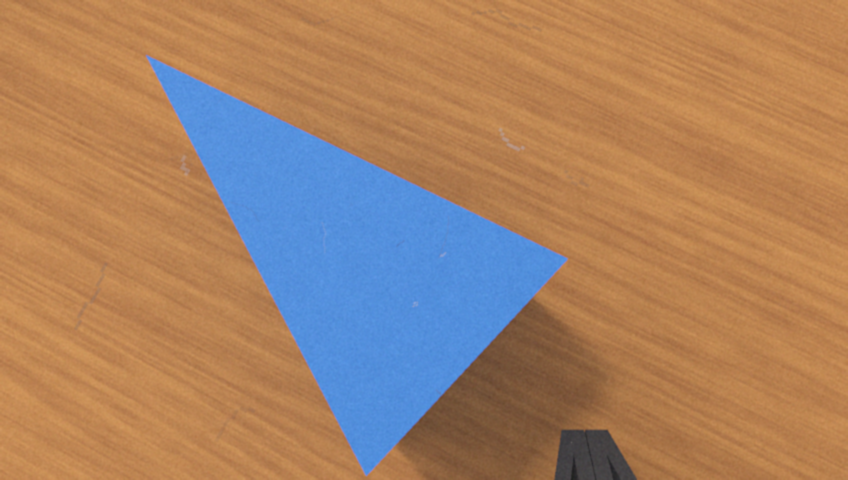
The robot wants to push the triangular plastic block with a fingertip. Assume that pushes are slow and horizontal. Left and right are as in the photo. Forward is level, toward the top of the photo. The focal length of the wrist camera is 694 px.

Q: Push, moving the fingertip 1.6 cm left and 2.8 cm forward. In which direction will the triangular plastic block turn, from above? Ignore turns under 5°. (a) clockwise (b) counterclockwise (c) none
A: b
